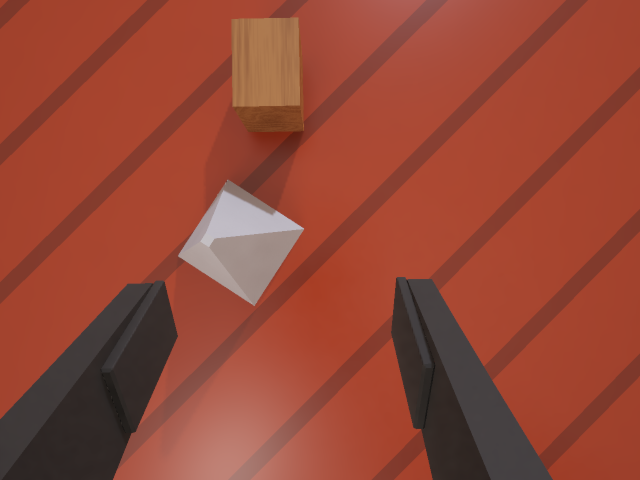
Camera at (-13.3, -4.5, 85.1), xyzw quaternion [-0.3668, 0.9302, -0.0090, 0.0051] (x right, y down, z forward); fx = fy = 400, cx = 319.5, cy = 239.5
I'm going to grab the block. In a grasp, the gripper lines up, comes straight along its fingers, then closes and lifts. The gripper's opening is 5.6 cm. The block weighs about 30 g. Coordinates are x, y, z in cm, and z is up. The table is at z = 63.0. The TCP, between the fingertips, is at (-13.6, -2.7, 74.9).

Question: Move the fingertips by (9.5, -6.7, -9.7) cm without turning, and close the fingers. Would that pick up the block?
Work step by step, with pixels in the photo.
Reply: Open fingertips: (199, 51) and (310, 49)
Their height above the table: 2.2 cm
Way in: clear.
The fingers overlap it by 2.6 cm from their tips.
Width at the pads: 3.0 cm
Once gripped, the pads press on it head-on.
Weight: about 30 g
Center of mass: (271, 80)
The pads can hold that.
Answer: Yes
